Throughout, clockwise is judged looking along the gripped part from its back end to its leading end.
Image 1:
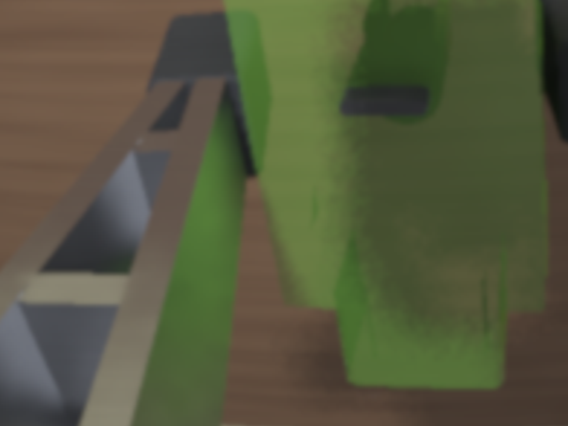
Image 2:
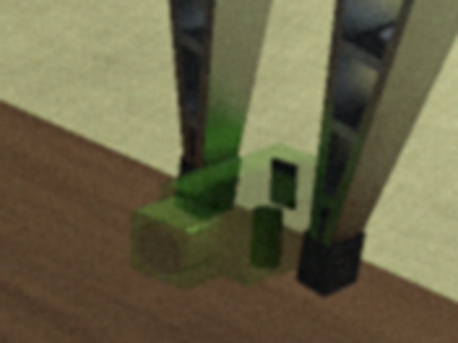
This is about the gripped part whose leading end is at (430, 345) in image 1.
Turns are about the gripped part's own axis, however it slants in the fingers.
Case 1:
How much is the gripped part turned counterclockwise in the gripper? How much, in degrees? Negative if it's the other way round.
-10
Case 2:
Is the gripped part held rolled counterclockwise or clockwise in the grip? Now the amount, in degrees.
Clockwise, 10°
